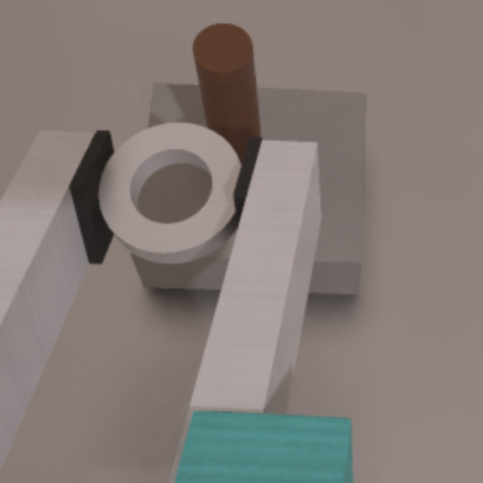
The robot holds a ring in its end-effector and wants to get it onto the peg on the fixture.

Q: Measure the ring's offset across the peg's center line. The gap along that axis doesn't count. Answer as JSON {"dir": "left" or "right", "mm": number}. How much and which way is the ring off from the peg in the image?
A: {"dir": "left", "mm": 13}

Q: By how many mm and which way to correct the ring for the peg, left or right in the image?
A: 13 mm right

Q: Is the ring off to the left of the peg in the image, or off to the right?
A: It's off to the left.

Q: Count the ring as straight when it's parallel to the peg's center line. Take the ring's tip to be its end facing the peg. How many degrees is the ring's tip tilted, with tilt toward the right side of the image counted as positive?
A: 6°

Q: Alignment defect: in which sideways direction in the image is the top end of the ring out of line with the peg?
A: Left

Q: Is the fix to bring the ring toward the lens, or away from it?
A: Away from the lens, 34 mm.

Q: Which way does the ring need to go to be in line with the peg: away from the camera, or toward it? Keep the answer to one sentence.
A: It needs to go away from the camera.
